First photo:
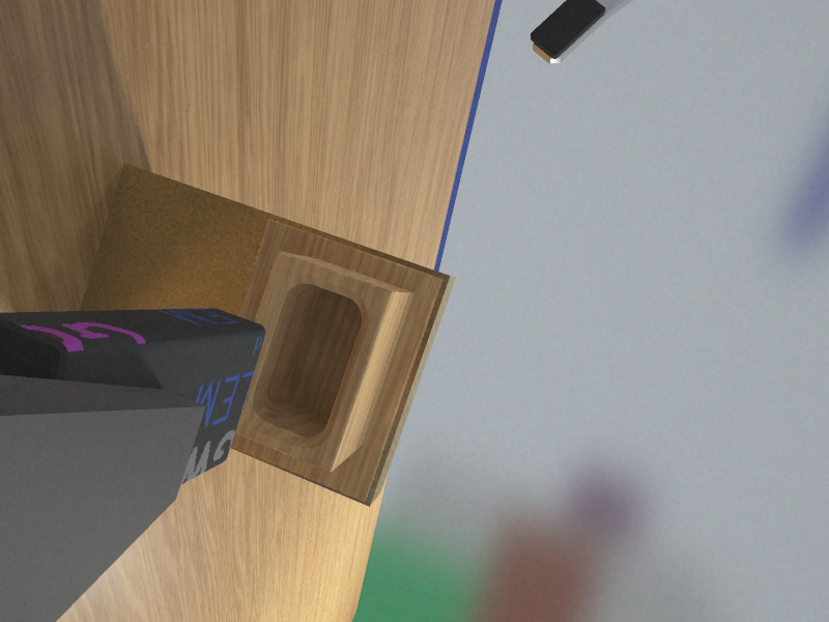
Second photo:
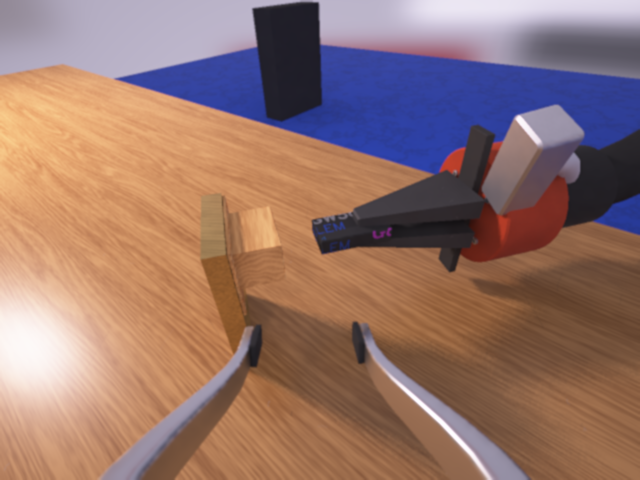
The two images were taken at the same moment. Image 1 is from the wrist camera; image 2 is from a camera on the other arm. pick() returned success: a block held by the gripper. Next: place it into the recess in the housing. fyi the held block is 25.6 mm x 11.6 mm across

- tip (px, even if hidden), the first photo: [218, 385]
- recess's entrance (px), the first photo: [302, 361]
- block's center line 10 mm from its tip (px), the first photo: [187, 393]
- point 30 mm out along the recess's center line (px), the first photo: [237, 378]
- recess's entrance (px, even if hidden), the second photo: [278, 241]
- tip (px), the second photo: [316, 236]
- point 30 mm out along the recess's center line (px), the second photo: [324, 232]
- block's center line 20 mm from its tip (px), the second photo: [345, 231]
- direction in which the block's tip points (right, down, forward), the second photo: [-0.97, 0.19, -0.18]
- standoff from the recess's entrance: 25 mm
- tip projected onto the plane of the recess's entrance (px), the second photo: [278, 244]
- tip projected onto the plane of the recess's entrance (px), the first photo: [276, 369]

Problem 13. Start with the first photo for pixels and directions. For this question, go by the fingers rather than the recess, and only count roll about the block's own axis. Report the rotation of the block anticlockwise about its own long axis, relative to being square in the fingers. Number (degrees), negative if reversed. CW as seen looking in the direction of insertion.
1

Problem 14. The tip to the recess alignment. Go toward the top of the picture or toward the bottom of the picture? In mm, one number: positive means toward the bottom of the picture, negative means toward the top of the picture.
0

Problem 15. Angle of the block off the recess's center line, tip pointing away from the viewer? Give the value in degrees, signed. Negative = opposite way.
0

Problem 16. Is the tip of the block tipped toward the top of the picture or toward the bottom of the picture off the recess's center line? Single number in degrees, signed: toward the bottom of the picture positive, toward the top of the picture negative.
0

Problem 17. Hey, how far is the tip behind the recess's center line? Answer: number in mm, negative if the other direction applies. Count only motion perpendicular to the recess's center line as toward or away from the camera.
6

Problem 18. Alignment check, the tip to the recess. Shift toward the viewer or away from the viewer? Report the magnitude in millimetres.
6 mm toward

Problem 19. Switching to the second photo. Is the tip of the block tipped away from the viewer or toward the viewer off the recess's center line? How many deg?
0 deg

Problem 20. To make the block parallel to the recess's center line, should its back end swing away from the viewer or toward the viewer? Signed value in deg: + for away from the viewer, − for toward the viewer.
0

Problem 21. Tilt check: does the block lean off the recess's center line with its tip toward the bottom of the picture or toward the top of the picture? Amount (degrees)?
0 deg
